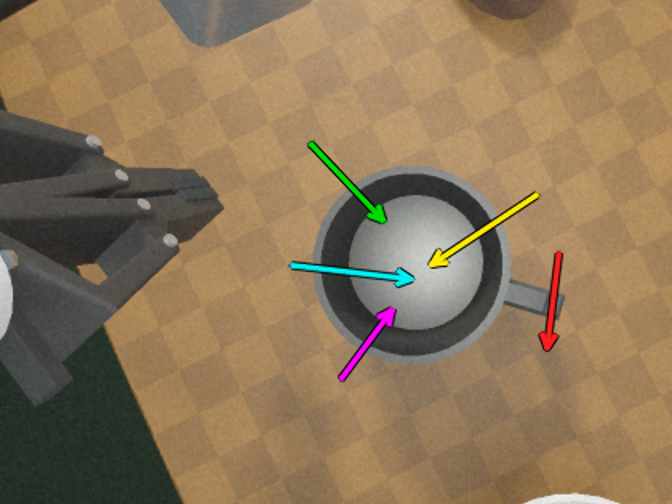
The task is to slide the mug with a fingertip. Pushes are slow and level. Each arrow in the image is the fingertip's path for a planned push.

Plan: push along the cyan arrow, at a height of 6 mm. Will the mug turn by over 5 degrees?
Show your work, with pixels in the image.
The push goes from (292, 265) to (410, 279).
In the image, it goes mostly right.
The center of mass is at (425, 265).
The push's line passes below the center of mass.
Pushing right, below the center of mass, turns it counterclockwise.
Answer: Yes.
